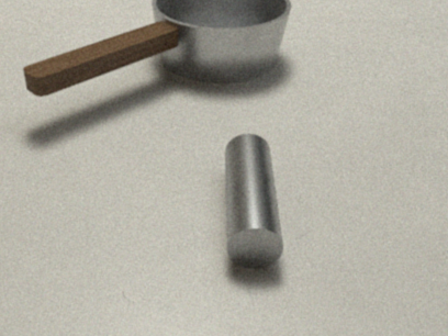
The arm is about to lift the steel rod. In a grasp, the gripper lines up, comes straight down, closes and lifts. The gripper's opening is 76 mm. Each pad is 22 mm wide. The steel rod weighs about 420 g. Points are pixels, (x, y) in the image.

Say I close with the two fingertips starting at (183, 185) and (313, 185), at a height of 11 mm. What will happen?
It's held firmly, and lifts cleanly.
